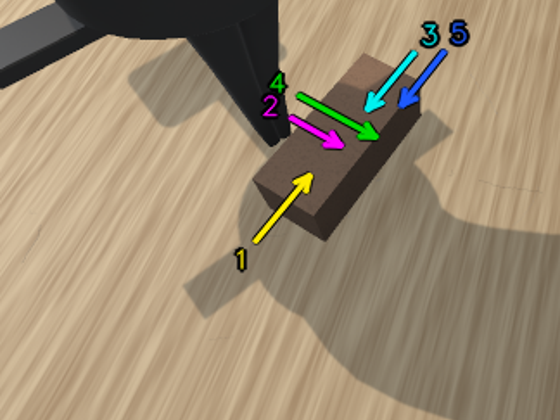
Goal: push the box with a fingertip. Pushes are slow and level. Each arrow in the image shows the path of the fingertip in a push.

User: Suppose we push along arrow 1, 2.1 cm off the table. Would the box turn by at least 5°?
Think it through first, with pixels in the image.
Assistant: The push goes from (255, 241) to (309, 176).
In the image, it goes mostly up.
The center of mass is at (345, 144). Projected to the push's height, it's at (342, 135).
The push's line passes through the center of mass.
Pushing up, through the center of mass, slides it with almost no turn.
Answer: No.
